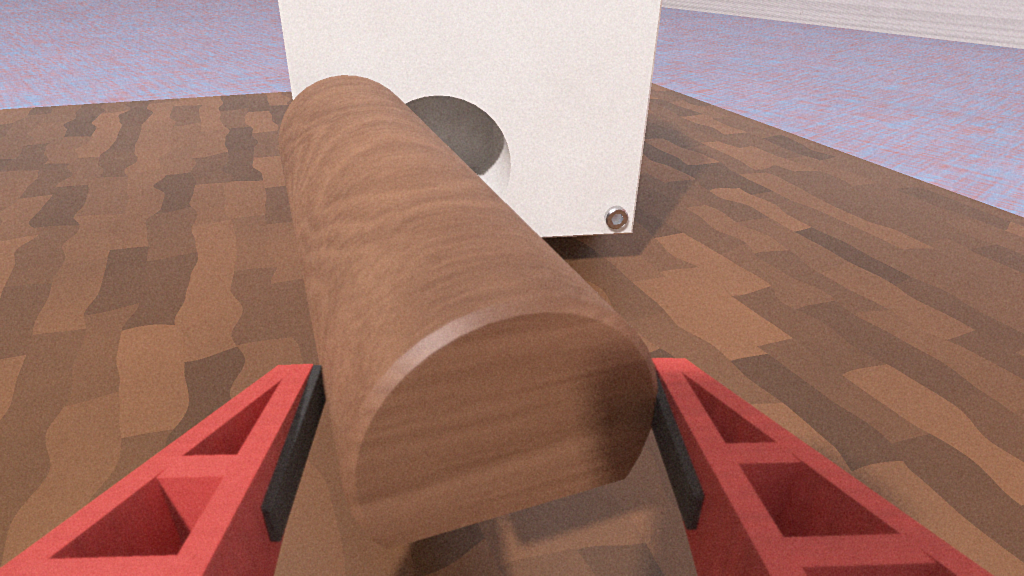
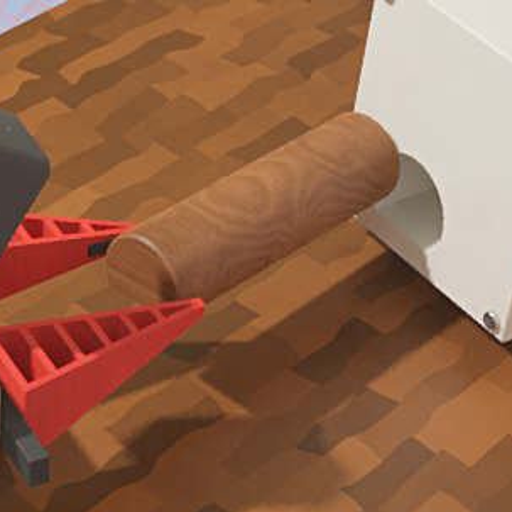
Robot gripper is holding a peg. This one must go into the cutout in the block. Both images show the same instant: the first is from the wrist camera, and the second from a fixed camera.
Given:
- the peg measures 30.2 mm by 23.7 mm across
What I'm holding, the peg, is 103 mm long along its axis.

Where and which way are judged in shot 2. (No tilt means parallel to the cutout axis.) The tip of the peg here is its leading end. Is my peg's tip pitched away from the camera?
Yes.
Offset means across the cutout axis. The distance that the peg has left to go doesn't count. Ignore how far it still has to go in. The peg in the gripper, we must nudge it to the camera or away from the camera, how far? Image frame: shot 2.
To the camera, 9.0 mm.
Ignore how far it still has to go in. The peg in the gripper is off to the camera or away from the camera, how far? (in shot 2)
Away from the camera, 9.0 mm.
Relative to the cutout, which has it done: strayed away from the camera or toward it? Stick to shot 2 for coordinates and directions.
away
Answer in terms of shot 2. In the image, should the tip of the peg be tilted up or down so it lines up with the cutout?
down
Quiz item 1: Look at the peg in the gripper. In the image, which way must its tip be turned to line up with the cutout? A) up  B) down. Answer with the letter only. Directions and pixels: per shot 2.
B
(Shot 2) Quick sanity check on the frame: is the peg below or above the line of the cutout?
Above
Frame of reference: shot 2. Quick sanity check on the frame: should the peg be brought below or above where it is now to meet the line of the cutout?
Below
